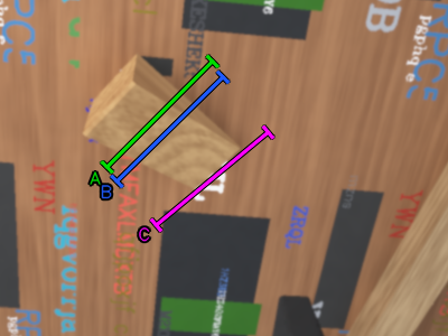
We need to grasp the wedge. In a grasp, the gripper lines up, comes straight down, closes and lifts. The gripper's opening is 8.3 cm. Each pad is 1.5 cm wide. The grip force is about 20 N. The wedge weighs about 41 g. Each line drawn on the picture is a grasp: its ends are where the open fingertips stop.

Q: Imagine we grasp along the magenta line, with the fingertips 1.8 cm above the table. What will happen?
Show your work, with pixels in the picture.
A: Open fingertips: (156, 225) and (268, 132)
Way in: clear.
Between the pads: nothing. They close 0.8 cm short of it.
Answer: The fingers miss it, and close on air.
